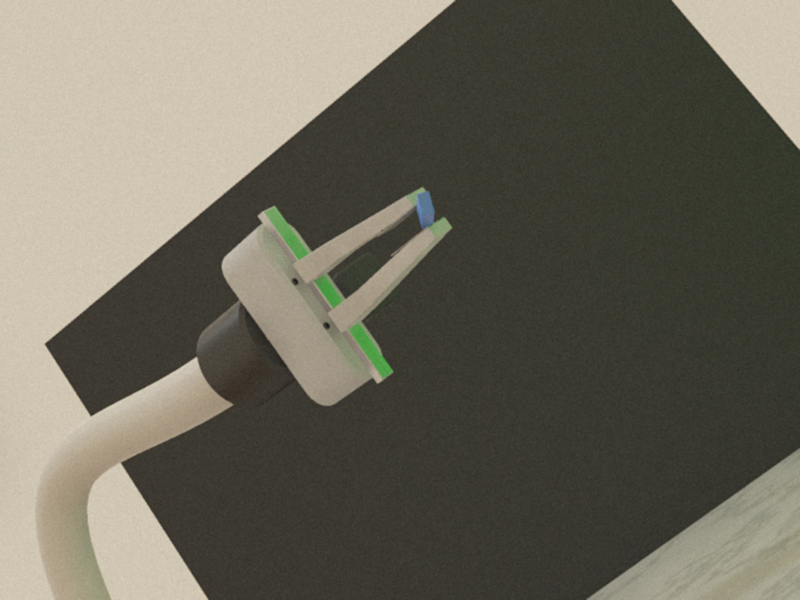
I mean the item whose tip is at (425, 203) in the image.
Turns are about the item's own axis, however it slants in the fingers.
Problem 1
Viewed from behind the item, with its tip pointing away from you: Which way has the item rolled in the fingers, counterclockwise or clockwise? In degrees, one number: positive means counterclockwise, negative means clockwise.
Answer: 21
